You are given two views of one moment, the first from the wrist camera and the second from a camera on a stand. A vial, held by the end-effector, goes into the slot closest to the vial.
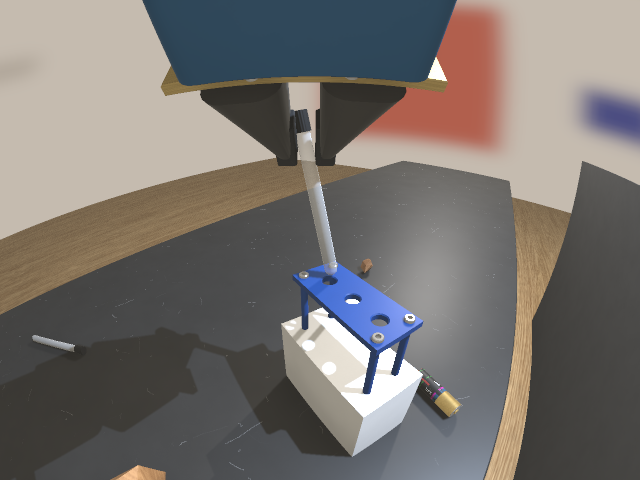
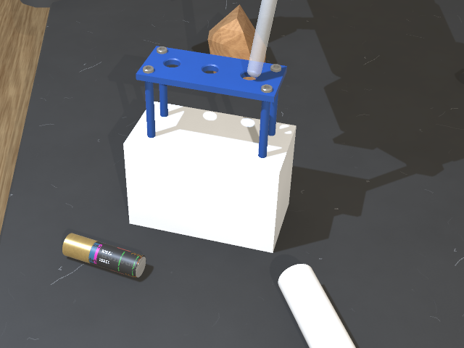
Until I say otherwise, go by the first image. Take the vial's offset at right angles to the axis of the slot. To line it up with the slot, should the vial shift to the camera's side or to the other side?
the camera's side
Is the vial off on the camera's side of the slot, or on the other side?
the other side
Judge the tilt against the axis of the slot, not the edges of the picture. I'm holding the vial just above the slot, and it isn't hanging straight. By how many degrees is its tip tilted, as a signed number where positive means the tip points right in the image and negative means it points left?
11°
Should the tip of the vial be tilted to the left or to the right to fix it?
The tip should be tilted to the left.
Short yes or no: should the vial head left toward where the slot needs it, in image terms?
Yes
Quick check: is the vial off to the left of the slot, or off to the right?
It's off to the right.
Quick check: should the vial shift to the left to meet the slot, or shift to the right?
It should shift to the left.
